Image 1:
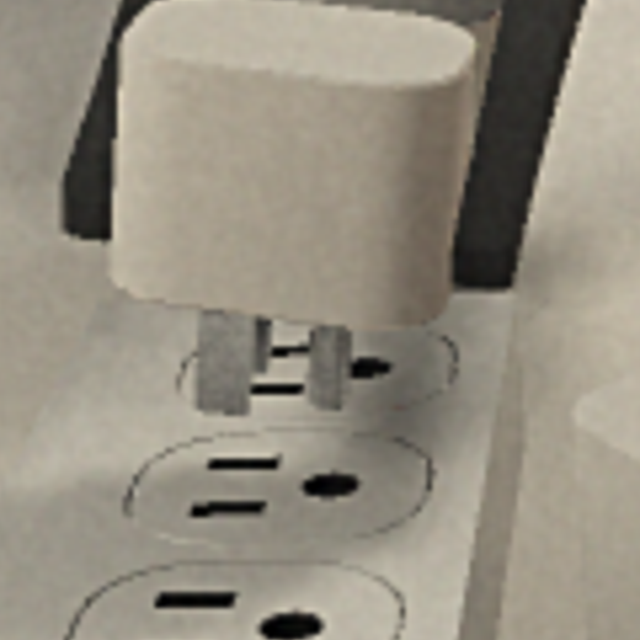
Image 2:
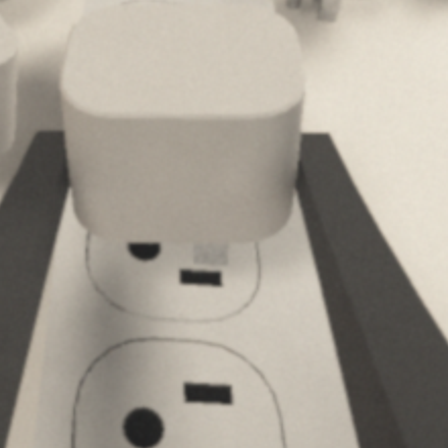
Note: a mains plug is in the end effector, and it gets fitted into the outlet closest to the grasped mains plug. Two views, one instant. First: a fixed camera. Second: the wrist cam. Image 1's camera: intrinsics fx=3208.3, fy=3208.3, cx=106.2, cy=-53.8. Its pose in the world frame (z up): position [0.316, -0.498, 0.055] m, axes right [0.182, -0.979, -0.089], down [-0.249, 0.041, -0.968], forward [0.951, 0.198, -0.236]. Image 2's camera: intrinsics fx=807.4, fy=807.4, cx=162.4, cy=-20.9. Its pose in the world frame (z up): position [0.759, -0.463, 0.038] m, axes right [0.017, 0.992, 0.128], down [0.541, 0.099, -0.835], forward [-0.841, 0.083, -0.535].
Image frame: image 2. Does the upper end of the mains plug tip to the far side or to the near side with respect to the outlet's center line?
near side
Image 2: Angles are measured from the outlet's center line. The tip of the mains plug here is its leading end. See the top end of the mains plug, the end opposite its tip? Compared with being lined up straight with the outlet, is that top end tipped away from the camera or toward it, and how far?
Toward the camera, 2 degrees.
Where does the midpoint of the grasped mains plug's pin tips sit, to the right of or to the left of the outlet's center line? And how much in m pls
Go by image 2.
right, 0.0011 m
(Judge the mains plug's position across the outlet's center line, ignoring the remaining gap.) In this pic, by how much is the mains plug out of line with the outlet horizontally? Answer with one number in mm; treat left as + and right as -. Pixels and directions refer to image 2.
-1.1 mm
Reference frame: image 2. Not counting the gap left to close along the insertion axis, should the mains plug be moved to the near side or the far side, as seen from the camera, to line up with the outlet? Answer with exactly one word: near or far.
far
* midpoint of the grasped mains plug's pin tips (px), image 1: (275, 398)
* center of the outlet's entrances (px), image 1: (280, 485)
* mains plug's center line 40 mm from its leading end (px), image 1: (298, 65)
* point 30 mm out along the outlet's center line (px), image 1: (259, 237)
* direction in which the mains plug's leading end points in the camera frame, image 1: [-0.05, 0.96, 0.26]
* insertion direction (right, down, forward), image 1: [0.09, 0.97, 0.24]
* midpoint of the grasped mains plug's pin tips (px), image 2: (182, 234)
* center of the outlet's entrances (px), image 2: (173, 248)
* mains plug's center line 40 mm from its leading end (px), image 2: (182, 70)
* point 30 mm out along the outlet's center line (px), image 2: (196, 139)
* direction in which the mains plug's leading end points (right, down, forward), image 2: [0.01, 0.84, 0.54]
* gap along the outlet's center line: 0.0091 m
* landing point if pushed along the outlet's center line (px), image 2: (175, 265)
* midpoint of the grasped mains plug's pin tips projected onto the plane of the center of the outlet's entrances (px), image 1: (281, 471)
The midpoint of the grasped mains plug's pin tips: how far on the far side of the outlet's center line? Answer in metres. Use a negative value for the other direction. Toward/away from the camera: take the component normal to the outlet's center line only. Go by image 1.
0.0040
